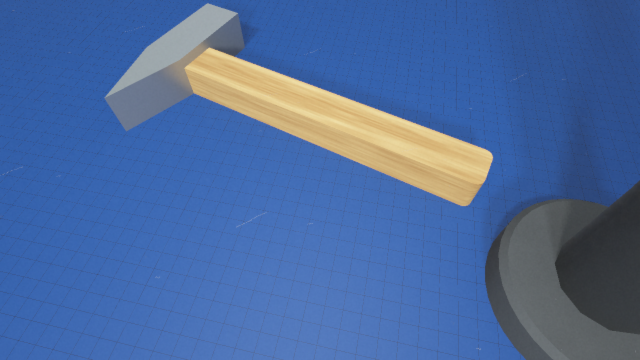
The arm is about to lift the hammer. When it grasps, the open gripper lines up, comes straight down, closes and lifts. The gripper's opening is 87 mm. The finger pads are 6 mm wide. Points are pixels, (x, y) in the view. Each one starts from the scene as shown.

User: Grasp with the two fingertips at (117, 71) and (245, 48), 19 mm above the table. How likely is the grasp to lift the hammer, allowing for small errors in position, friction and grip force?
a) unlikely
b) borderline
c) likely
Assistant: b

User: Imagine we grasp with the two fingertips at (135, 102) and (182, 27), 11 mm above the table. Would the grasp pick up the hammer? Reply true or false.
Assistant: false

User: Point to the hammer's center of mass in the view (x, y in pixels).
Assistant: (200, 63)
